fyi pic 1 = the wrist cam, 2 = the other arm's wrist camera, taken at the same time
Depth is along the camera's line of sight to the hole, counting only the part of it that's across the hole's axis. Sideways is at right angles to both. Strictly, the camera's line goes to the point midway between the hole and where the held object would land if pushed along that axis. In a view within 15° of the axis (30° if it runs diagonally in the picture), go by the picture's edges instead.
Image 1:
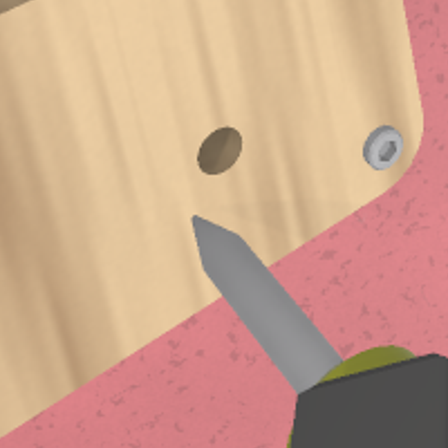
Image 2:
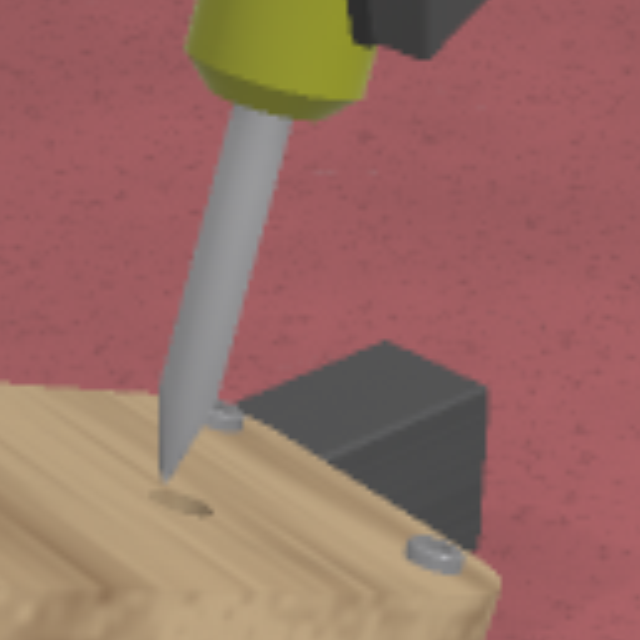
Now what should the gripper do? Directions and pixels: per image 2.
Shift the held pin 2 mm right and 5 mm away from the camera. Then push it straight in.
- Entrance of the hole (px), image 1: (220, 151)
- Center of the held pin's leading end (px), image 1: (194, 218)
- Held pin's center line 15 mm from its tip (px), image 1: (272, 317)
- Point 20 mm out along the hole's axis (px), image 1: (336, 267)
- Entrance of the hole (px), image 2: (181, 503)
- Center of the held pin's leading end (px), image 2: (164, 480)
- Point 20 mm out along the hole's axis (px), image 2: (263, 227)
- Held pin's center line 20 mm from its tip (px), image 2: (240, 195)
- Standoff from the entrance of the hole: 3 mm
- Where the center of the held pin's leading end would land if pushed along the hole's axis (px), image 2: (153, 517)
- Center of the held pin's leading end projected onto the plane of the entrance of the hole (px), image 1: (181, 203)
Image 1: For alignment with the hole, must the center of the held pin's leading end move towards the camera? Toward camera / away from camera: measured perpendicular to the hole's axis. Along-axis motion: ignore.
Yes
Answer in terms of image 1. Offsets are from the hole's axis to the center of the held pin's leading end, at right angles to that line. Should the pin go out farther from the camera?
No
